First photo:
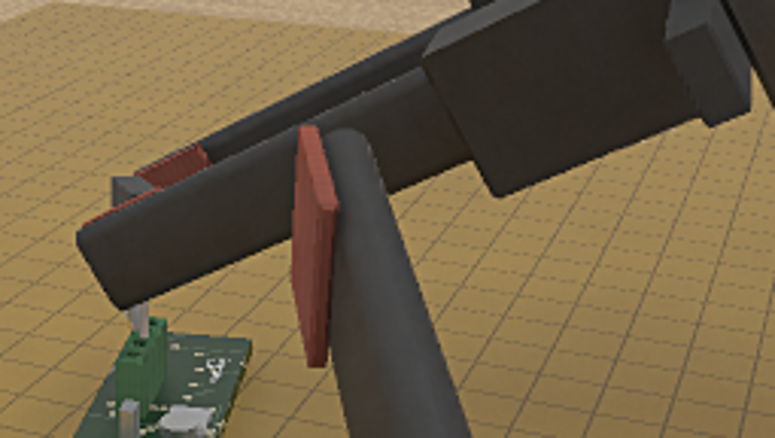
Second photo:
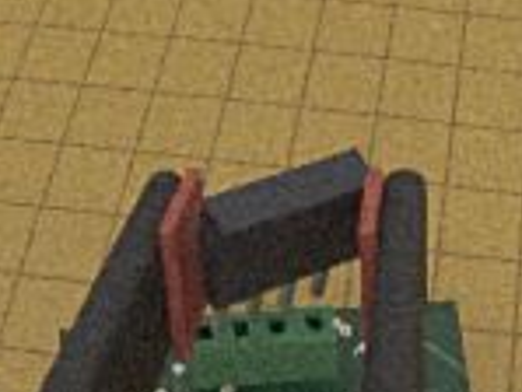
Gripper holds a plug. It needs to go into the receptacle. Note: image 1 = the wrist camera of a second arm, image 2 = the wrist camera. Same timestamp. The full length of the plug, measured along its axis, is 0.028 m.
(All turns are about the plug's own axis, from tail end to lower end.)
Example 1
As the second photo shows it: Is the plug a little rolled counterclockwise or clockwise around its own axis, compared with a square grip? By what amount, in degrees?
counterclockwise, 32°
